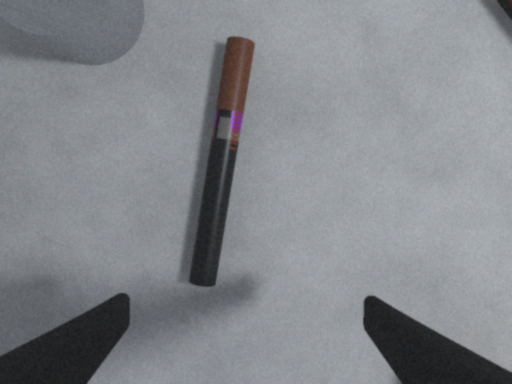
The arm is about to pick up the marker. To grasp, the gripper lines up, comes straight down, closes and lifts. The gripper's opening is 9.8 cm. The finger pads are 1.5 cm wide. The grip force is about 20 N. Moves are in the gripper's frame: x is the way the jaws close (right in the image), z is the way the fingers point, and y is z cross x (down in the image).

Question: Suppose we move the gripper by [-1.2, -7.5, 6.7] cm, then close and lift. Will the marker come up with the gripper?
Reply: Yes

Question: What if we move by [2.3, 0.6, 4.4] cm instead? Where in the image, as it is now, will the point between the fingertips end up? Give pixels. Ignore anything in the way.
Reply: [289, 293]

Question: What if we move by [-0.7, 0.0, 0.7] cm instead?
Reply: [231, 305]
